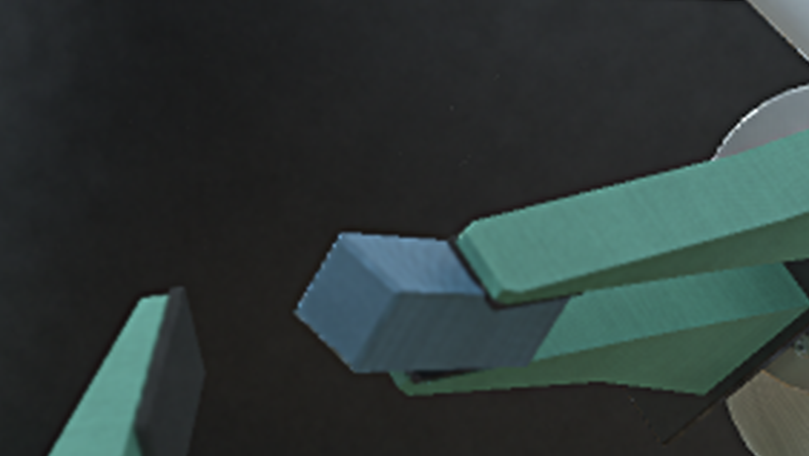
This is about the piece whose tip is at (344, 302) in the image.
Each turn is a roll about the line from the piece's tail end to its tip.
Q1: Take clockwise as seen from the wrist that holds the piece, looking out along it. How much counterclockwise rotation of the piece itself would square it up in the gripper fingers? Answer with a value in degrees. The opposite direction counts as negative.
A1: 17
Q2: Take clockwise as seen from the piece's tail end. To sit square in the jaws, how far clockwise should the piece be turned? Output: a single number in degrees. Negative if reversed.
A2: -17
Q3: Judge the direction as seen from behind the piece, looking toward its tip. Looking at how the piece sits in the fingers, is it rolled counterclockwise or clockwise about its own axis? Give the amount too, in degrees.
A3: Clockwise, 17 degrees
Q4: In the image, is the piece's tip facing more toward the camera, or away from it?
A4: Toward
